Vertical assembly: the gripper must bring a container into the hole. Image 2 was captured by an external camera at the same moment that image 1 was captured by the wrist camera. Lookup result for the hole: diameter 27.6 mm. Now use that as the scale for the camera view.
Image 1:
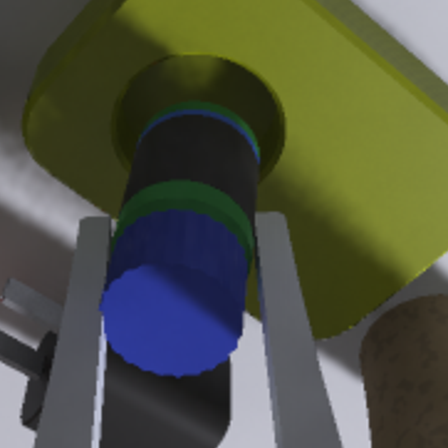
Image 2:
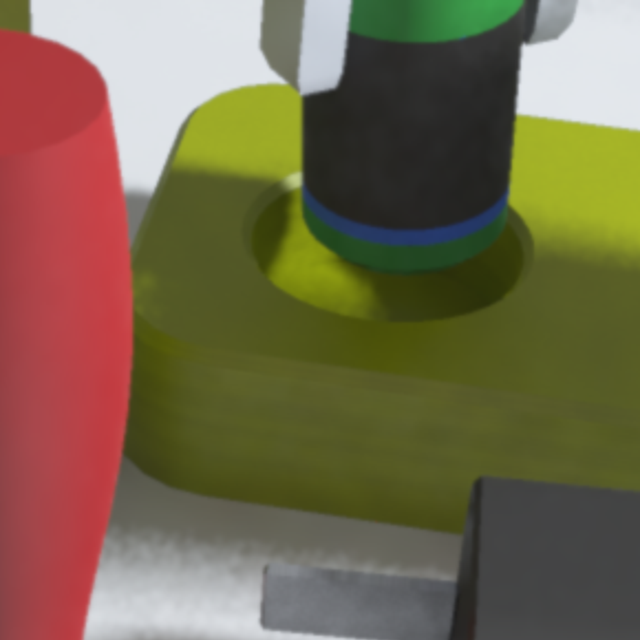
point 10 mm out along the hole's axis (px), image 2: [398, 147]

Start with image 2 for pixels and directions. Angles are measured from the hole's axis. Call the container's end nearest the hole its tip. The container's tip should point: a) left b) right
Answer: a

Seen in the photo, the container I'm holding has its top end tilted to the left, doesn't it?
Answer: Yes

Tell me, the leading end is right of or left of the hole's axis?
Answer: right

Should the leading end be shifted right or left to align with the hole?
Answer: left
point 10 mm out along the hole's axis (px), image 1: [197, 163]
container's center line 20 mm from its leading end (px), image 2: [412, 39]
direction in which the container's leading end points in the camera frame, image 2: [0.01, 0.66, 0.75]
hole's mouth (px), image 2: [388, 237]
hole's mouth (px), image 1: [198, 131]

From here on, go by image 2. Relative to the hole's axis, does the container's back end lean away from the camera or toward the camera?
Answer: toward

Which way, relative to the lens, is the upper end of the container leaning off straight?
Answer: Toward the lens
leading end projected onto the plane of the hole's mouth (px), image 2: [401, 247]
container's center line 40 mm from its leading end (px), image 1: [173, 303]
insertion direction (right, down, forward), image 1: [0.03, -0.52, 0.86]
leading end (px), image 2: [403, 227]
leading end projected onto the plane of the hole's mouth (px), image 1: [199, 142]

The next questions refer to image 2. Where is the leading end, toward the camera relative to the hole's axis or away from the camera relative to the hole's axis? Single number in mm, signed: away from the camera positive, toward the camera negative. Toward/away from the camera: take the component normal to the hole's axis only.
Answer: -1.5
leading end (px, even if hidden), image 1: [199, 148]
